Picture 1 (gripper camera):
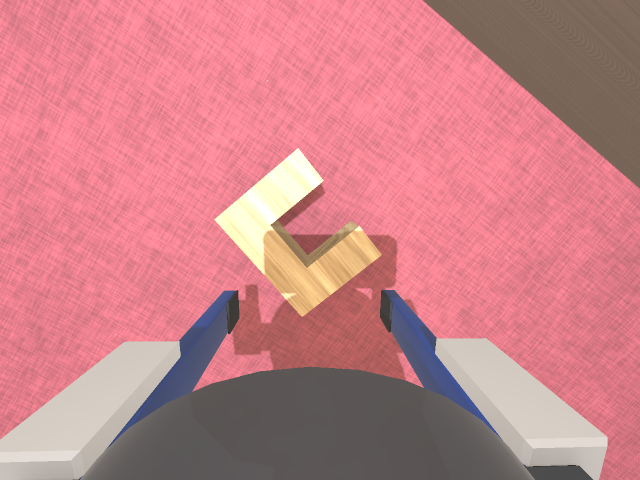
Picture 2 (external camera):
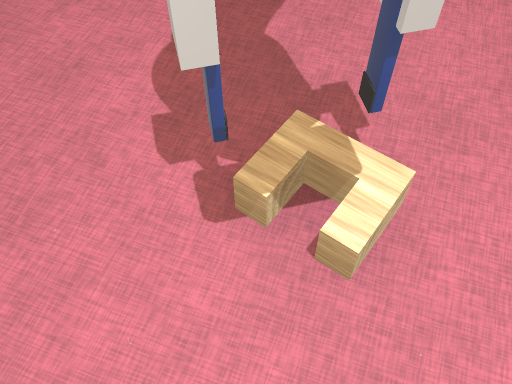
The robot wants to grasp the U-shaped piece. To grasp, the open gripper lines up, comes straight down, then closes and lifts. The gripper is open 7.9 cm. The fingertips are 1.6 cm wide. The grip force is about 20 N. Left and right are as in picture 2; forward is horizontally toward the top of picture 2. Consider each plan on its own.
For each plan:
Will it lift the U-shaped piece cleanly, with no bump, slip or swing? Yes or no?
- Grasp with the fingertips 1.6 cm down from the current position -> No
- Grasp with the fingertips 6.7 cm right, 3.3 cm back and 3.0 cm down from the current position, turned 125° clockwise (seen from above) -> No
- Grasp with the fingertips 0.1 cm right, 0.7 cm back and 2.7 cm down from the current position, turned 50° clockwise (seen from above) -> No
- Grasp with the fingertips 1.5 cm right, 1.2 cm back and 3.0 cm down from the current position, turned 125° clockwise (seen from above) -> Yes
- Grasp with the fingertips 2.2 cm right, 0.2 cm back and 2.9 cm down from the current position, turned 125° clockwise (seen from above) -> Yes
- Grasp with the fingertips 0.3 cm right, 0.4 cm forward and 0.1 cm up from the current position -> No
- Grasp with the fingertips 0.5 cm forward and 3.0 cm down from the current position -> No
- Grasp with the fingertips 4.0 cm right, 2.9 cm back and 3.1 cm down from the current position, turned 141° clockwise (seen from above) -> No
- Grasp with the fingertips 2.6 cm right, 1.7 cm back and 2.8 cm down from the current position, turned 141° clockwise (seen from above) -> Yes
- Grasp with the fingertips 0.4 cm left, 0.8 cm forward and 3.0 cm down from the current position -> No
